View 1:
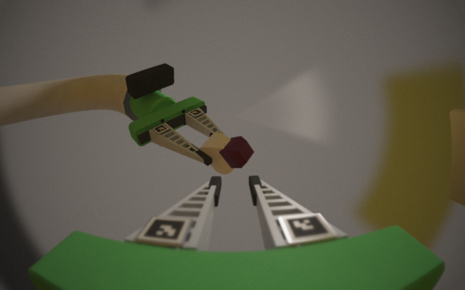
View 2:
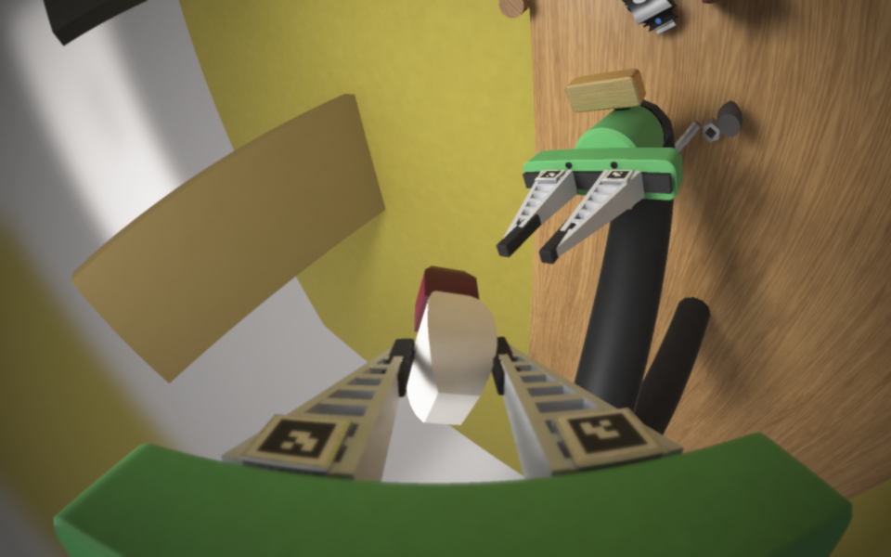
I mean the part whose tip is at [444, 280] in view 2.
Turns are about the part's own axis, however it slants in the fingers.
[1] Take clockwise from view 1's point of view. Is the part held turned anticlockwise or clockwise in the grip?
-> Anticlockwise

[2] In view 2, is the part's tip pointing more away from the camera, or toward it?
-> Away

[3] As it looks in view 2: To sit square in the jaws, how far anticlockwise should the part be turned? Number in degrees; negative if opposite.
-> 15

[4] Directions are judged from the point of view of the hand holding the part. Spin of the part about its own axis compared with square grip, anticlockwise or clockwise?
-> Clockwise
